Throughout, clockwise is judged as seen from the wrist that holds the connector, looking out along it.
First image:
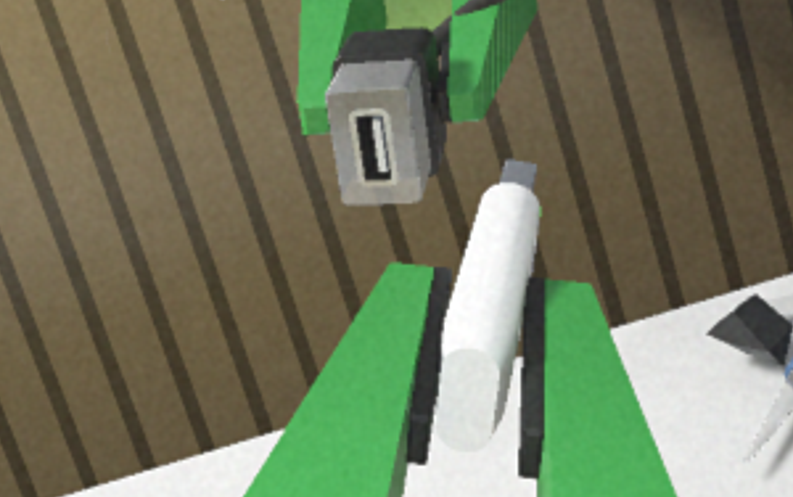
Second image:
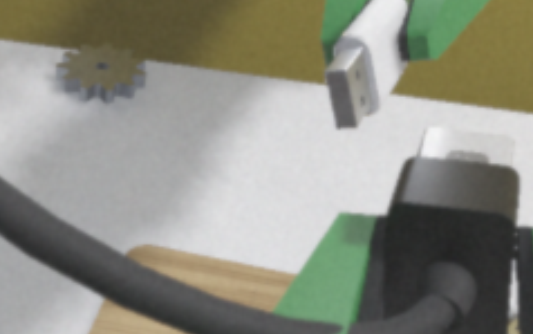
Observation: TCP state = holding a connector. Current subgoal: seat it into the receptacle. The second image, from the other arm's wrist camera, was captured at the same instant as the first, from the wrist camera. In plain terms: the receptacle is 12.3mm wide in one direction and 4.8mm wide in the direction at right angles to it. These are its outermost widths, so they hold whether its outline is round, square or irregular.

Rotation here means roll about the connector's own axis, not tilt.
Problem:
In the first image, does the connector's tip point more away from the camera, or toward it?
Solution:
Away

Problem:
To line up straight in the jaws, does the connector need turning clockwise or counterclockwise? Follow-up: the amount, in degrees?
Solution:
Counterclockwise, 2 deg

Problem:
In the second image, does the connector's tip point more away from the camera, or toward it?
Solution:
Toward
